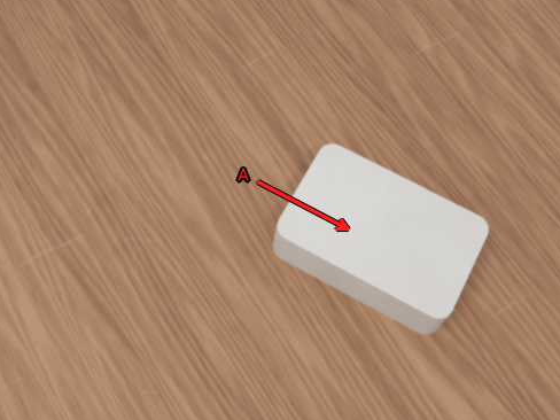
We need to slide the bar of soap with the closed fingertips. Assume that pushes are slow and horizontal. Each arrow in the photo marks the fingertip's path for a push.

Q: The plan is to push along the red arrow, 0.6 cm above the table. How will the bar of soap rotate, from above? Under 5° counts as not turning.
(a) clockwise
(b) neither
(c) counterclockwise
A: b
